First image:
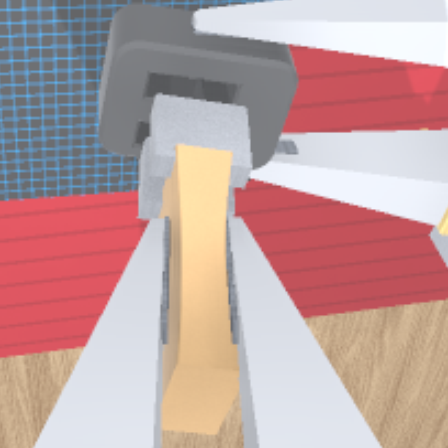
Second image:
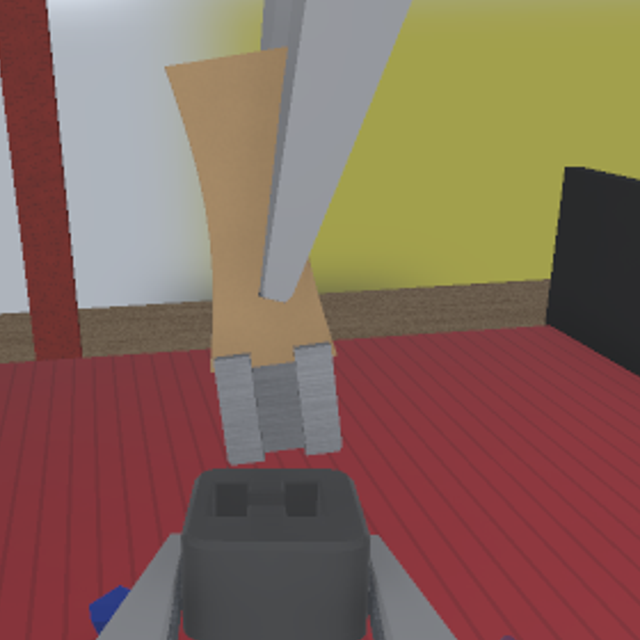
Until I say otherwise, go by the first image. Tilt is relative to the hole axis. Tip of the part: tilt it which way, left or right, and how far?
4° to the left

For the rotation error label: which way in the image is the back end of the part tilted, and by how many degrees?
Left, 4°

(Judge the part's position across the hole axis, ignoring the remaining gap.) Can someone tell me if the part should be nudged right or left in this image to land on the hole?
It should be nudged left.

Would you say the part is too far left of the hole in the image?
No

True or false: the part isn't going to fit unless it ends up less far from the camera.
False

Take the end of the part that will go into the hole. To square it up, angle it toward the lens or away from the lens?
Away from the lens

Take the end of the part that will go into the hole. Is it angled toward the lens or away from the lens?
Toward the lens

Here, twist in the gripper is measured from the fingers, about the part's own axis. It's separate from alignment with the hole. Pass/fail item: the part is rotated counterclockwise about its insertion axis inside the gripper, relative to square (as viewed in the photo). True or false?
False

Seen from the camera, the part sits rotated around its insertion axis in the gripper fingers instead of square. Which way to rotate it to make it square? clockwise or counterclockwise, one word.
counterclockwise
